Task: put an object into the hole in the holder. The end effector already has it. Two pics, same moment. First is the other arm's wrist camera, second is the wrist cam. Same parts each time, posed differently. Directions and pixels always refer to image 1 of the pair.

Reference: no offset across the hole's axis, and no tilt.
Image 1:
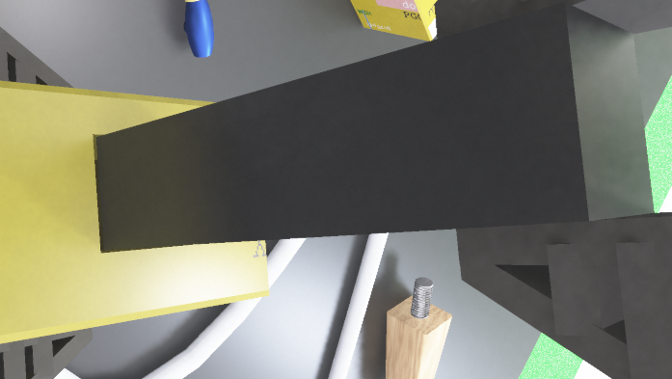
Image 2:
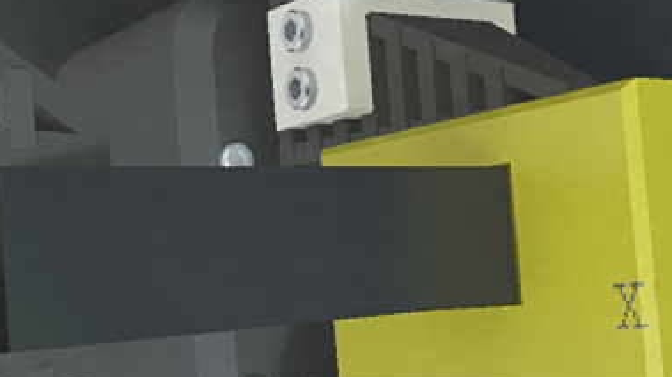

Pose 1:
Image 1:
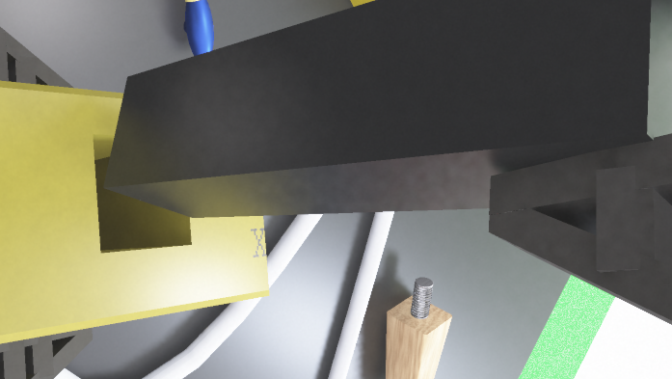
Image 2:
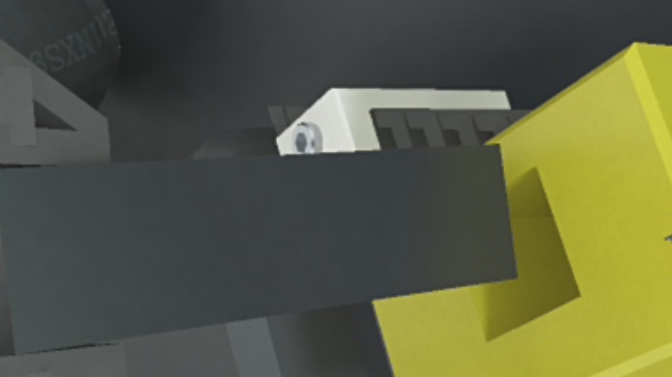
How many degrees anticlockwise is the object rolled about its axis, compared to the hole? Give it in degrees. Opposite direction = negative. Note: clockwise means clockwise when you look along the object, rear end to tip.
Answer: -17

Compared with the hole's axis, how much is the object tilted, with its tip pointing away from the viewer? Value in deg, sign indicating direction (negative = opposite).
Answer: 1

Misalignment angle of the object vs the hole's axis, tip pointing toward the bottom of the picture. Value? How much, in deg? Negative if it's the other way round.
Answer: -3

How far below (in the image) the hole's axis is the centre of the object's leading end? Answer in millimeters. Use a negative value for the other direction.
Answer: -5

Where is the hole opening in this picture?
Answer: (144, 192)

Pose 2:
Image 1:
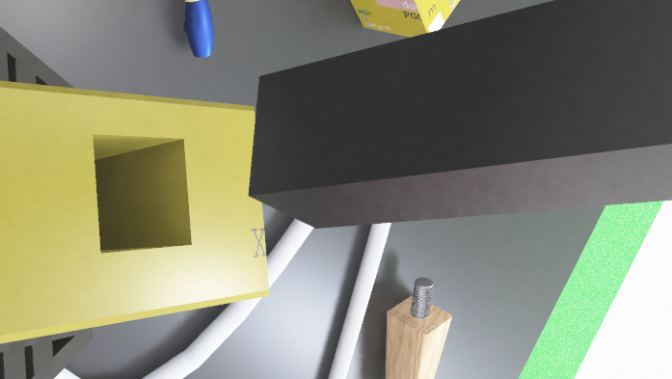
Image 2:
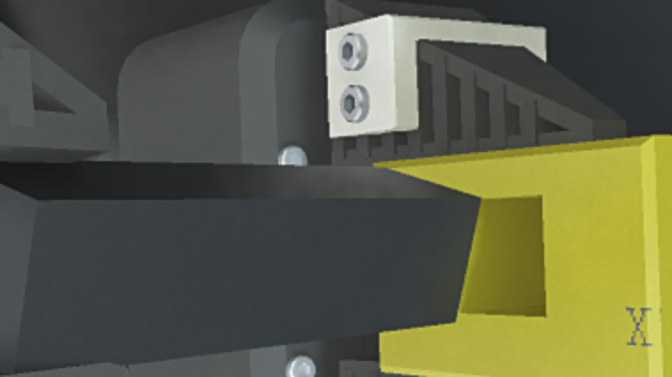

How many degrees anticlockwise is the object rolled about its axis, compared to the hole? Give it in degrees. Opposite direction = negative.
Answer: -17

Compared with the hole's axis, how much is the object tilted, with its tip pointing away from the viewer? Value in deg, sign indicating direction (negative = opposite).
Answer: -9

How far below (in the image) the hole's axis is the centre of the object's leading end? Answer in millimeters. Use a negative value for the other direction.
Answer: -2

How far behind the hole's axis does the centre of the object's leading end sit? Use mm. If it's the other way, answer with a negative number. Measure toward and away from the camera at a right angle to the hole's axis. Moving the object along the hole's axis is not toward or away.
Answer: 7

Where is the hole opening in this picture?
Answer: (144, 192)

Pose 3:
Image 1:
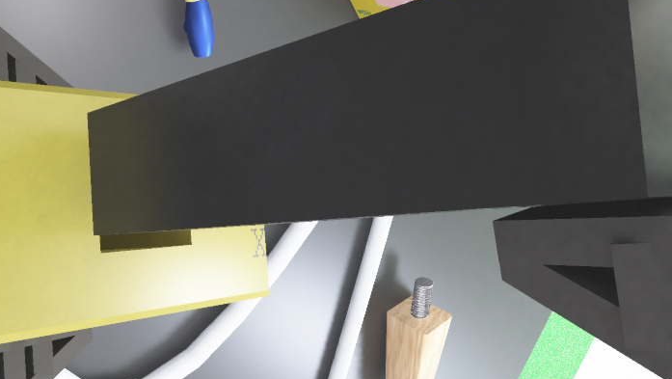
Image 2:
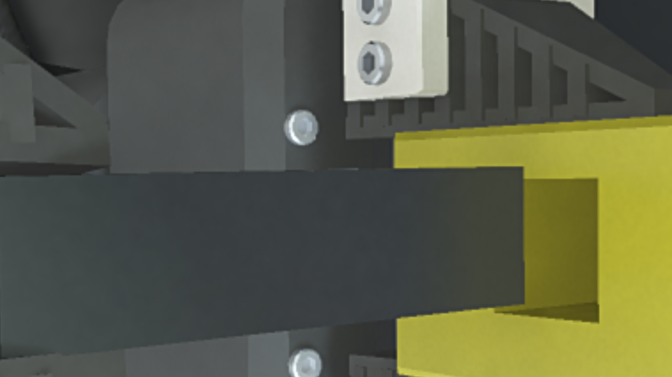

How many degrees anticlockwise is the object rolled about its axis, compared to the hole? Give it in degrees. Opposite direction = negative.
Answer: -1

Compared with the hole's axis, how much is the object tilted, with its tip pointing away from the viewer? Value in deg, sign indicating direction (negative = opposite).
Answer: 2

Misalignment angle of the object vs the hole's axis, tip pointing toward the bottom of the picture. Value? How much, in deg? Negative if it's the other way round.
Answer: 0

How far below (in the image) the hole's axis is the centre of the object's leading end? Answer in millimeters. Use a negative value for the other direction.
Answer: -2

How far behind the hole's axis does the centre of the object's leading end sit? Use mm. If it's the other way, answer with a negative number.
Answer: -4

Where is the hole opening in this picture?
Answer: (144, 192)
